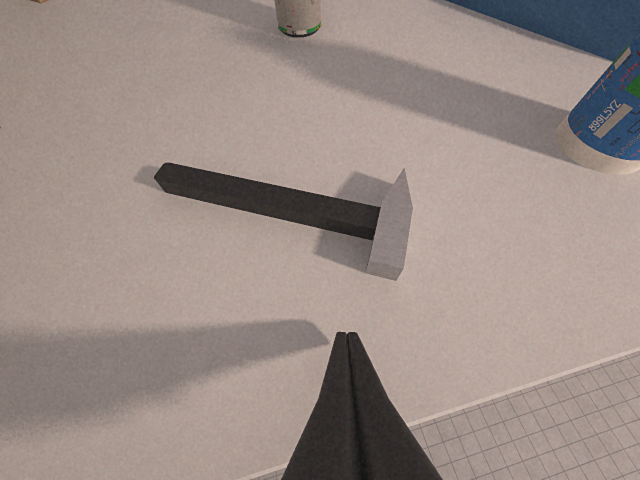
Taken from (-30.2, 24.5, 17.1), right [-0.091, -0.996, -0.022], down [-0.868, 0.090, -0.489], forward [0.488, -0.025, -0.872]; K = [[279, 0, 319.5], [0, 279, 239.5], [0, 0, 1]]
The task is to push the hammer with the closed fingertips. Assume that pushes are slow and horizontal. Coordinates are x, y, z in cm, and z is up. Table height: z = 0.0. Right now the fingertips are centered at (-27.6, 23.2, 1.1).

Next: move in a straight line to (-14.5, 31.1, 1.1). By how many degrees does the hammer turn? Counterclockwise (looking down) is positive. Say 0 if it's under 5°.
-12
